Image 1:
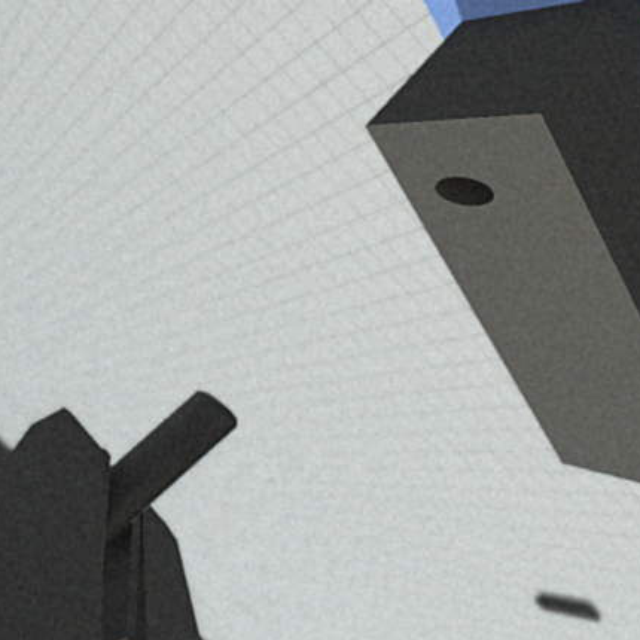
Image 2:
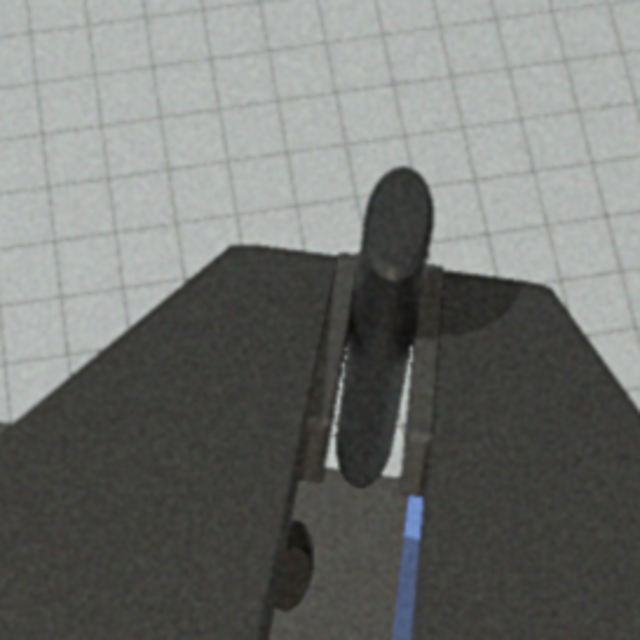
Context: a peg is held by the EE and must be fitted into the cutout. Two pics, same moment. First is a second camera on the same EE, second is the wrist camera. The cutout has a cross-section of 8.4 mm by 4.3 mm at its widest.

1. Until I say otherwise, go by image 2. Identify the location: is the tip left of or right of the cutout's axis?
right
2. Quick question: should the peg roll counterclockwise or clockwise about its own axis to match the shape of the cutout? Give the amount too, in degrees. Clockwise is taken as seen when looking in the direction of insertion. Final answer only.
0.0°
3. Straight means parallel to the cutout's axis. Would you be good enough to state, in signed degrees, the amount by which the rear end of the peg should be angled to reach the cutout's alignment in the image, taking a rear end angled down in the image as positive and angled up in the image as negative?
+10.9°
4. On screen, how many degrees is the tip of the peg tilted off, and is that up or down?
10.9°, down
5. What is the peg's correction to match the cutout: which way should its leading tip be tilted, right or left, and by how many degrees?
Right, 2.3 degrees
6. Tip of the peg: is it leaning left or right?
Left.
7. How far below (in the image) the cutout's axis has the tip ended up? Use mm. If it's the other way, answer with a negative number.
0.4
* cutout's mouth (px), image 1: (463, 191)
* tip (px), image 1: (220, 405)
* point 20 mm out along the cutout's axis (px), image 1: (357, 313)
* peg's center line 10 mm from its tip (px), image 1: (146, 471)
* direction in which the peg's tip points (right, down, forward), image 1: [0.75, -0.65, 0.12]
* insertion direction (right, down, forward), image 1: [0.66, -0.70, 0.28]
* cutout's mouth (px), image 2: (289, 565)
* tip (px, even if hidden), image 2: (364, 439)
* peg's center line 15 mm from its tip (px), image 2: (382, 324)
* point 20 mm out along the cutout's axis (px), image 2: (289, 505)
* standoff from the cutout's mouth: 38.9 mm
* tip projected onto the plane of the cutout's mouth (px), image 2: (347, 570)
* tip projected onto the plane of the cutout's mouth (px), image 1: (441, 155)
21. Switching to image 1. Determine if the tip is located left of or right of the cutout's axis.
left
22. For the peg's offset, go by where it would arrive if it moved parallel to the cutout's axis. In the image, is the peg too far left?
Yes
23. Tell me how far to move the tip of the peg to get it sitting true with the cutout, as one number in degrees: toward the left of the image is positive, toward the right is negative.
6.8°
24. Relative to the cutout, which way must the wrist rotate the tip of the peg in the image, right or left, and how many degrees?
Left, 6.8 degrees
